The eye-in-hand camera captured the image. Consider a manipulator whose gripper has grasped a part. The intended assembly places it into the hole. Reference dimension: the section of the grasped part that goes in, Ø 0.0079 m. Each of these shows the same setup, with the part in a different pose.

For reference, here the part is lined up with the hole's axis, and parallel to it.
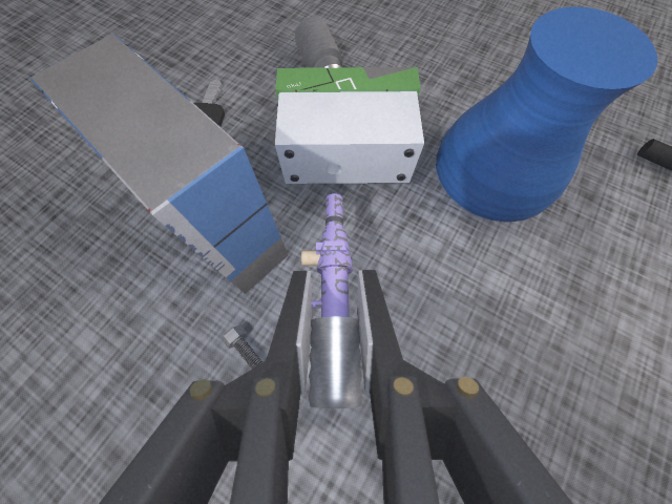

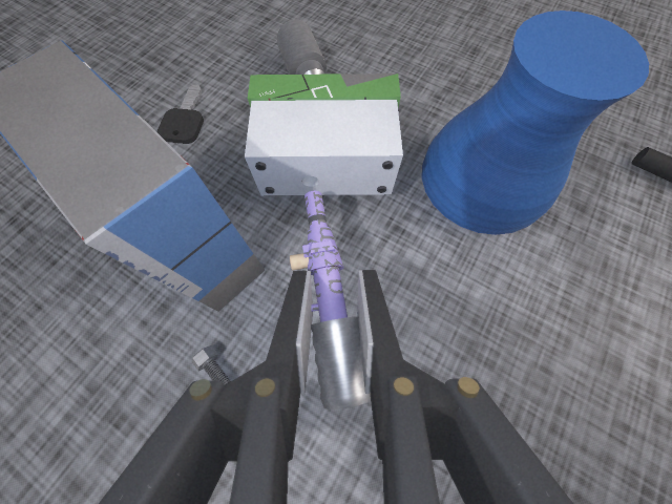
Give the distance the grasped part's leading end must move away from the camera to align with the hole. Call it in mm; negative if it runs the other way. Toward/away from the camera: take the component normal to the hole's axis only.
0.3

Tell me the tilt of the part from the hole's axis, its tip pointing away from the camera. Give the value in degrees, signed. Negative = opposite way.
-5

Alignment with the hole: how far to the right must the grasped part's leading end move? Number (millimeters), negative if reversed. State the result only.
-1.3

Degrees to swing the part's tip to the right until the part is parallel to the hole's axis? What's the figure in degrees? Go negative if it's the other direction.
10
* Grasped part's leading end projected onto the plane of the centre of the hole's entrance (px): [313, 181]
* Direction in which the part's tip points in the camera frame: [-0.17, -0.95, 0.27]

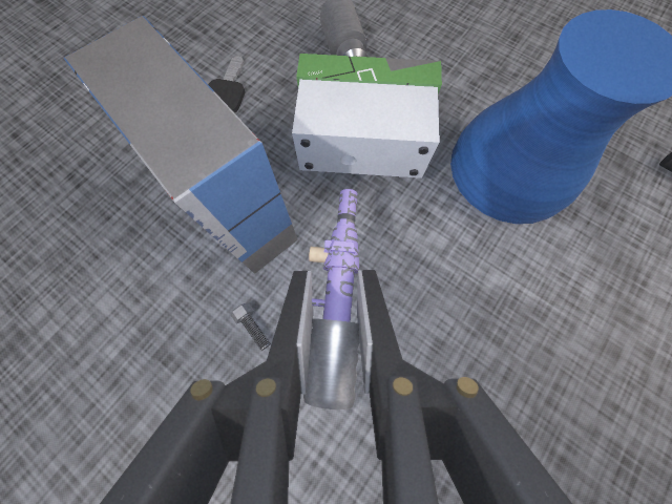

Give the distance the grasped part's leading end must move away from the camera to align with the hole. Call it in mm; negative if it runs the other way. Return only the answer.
7.5

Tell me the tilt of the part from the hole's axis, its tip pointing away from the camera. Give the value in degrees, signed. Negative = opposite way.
-3

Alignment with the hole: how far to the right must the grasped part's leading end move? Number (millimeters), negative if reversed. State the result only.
-1.5

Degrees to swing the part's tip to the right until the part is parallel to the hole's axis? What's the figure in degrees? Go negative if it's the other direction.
-1
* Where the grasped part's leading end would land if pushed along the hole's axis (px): [351, 151]
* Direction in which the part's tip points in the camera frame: [0.10, -0.96, 0.25]

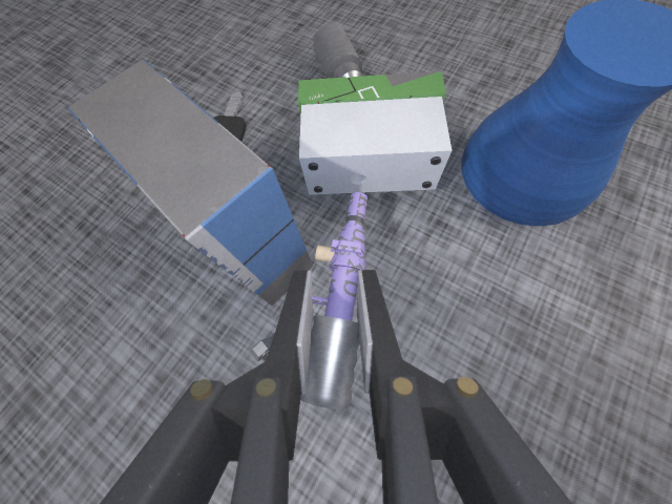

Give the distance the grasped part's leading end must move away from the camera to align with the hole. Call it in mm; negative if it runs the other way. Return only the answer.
2.9

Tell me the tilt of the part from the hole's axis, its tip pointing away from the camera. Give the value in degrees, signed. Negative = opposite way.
-2

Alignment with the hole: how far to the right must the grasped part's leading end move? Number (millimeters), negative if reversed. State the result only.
-0.2

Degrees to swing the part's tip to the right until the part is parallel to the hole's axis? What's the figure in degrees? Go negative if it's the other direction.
-11
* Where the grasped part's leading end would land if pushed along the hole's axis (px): [358, 175]
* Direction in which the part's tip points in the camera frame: [0.18, -0.94, 0.31]
